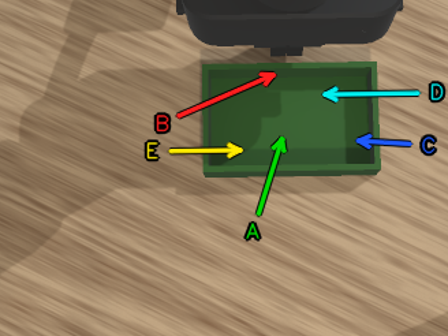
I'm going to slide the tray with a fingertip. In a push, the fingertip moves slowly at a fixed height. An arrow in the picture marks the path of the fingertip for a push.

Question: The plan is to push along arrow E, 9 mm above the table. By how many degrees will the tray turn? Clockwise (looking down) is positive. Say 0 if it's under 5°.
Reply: -6
